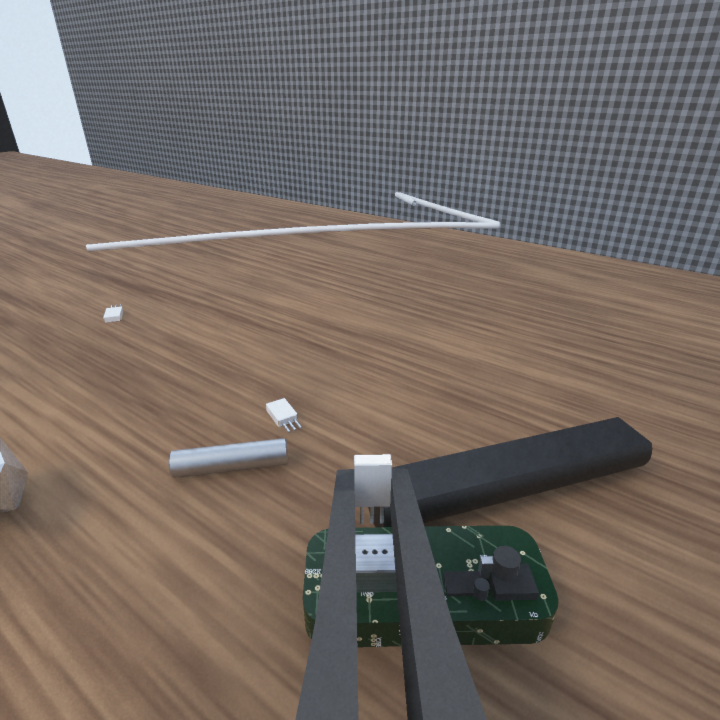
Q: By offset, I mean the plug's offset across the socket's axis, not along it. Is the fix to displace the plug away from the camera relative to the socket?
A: No
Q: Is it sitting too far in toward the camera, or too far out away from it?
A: Too far out away from it
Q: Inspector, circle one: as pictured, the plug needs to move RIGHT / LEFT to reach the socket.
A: Right
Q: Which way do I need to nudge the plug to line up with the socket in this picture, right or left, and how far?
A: Right, 1.0 mm
